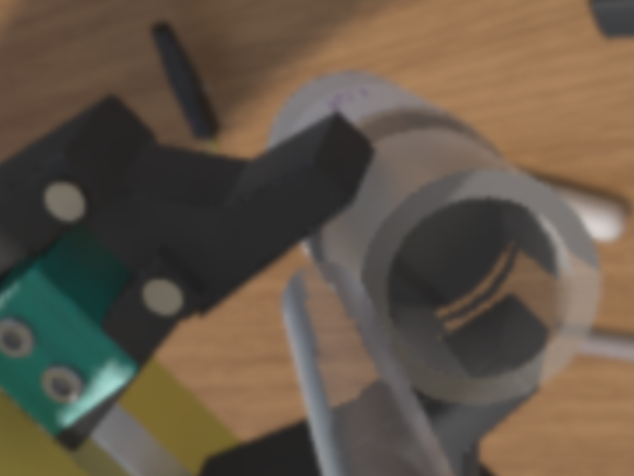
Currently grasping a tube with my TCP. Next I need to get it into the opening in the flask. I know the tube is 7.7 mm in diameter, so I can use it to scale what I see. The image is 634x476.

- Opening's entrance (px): (479, 289)
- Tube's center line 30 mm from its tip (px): (362, 411)
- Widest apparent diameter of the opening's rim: 189 px
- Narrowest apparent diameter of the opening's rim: 177 px
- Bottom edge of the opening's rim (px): (474, 378)
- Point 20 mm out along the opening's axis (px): (531, 342)
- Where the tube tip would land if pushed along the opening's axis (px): (318, 291)
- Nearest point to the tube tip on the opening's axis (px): (490, 299)
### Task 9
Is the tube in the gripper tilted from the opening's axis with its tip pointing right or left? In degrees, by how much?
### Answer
Right, 1 degree
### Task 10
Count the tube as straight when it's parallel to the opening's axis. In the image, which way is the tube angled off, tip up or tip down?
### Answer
Tip up
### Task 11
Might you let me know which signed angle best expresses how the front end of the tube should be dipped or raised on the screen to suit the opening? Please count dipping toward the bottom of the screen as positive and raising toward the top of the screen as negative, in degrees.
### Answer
+2°
